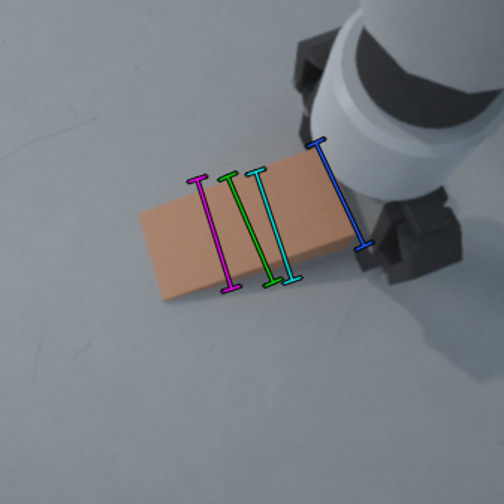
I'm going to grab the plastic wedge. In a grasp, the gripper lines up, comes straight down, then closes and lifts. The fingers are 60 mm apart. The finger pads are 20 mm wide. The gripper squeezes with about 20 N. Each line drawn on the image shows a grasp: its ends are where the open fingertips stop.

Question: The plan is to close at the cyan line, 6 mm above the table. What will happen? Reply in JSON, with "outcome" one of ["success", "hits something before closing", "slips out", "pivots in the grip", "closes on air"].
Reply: {"outcome": "success"}
